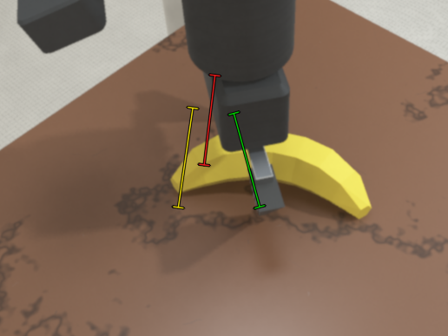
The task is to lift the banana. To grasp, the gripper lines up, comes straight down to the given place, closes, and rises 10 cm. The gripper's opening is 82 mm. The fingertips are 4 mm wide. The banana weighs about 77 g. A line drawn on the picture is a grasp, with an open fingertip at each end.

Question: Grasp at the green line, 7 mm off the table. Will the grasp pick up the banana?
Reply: Yes.
